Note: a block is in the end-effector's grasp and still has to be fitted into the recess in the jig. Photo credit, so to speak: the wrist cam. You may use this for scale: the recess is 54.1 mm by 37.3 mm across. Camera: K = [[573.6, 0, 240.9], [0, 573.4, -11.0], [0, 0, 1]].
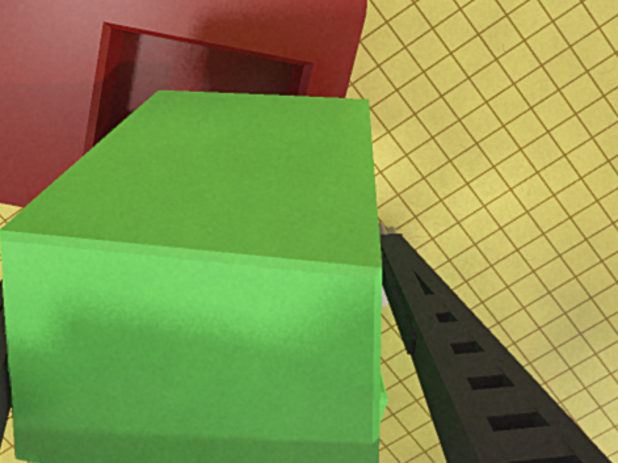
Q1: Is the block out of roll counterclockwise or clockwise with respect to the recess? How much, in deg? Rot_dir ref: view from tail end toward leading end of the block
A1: 13° counterclockwise
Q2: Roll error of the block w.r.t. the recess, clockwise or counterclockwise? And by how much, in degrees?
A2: 13° counterclockwise
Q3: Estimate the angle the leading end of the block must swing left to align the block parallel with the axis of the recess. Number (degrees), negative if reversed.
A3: 10
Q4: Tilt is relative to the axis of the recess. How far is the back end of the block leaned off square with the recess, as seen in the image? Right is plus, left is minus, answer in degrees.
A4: -10°
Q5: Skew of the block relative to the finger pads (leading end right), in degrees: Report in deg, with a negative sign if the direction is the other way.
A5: 15
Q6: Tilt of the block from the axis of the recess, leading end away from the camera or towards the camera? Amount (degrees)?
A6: 3° away
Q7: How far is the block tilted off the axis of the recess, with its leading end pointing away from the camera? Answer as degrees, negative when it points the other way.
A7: 3
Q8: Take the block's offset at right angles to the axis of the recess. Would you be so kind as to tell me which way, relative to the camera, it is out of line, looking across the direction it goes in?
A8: Away from the camera
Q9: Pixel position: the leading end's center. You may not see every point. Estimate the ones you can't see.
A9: (261, 162)
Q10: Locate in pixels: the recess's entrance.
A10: (195, 112)
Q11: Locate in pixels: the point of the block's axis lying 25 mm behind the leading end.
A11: (242, 211)
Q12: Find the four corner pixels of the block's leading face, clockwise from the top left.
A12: (163, 92), (364, 101), (363, 235), (167, 218)
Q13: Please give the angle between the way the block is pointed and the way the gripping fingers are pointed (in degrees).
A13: 21
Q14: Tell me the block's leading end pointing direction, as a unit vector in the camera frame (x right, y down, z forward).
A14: [0.19, -0.12, 0.97]
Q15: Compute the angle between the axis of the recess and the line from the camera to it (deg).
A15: 24
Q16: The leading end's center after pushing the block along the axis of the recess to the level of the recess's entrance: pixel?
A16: (260, 137)
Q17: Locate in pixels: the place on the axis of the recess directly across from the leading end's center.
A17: (189, 134)
